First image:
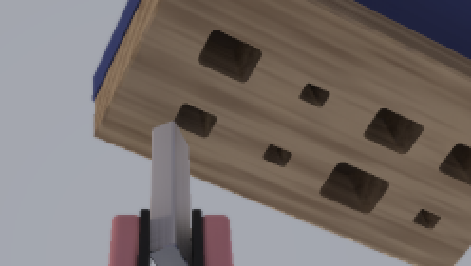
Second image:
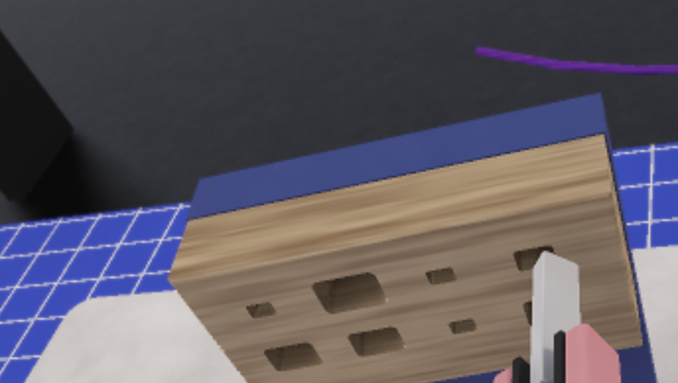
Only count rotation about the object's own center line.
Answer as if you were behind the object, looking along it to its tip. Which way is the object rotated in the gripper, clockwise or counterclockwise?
Counterclockwise
